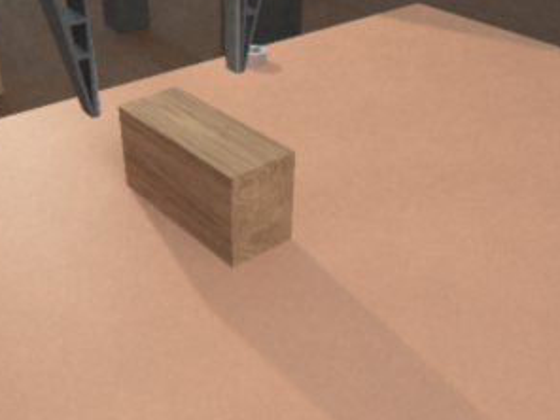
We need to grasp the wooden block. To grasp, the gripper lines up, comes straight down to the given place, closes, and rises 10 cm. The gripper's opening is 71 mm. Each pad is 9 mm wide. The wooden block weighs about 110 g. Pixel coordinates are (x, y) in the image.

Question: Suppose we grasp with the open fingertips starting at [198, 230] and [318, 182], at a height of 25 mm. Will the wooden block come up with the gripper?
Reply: Yes.
